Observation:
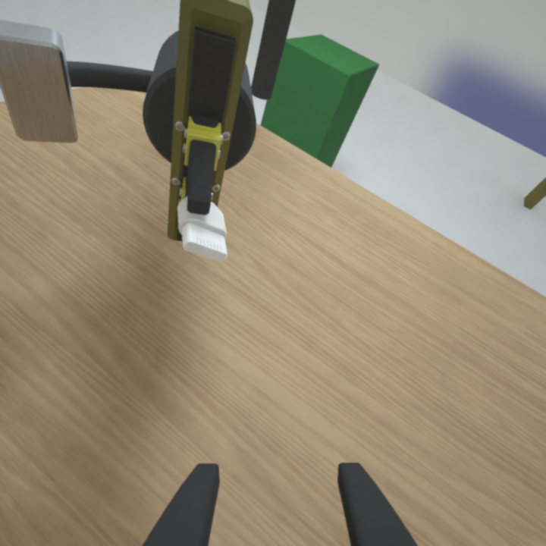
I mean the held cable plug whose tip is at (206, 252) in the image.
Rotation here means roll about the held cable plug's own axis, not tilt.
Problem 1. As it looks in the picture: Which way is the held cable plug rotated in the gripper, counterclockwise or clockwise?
clockwise
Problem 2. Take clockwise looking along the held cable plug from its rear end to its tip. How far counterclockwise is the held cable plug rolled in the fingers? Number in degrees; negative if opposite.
+24
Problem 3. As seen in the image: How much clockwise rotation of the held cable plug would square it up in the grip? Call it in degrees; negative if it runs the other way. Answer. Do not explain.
-24
